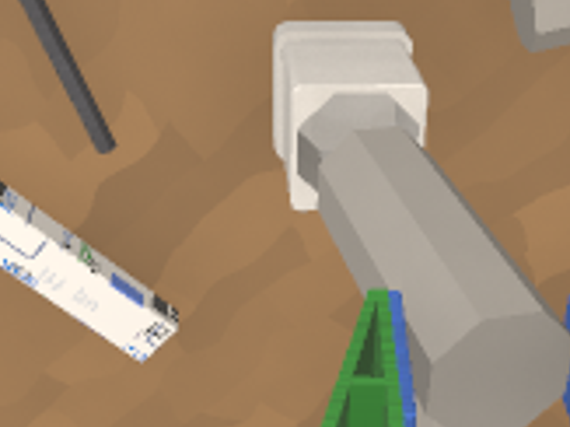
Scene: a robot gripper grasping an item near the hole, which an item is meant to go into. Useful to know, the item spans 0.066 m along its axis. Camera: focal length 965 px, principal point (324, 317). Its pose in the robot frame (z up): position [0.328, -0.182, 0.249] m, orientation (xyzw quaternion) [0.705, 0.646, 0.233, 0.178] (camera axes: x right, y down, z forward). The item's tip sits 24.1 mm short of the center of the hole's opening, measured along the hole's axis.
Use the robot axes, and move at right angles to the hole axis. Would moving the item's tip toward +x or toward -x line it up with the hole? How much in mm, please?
3.5 mm +x
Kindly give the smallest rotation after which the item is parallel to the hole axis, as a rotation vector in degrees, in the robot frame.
[10, -3, 0]
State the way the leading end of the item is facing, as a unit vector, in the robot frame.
[-0.06, -0.17, -0.98]
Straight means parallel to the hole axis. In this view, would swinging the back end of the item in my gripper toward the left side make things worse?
No
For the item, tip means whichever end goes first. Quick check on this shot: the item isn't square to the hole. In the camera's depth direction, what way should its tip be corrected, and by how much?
Away from the camera, 6°
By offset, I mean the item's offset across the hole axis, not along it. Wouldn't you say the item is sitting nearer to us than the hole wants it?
Yes
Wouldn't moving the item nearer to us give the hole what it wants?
No
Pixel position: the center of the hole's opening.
(358, 150)
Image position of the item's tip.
(373, 181)
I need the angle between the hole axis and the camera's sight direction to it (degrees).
25
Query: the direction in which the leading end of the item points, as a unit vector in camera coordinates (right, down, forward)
[-0.26, -0.57, 0.78]
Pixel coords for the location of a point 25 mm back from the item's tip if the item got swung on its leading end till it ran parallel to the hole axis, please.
(392, 239)
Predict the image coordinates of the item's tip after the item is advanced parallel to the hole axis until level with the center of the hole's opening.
(359, 136)
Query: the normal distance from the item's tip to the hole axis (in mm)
3.5
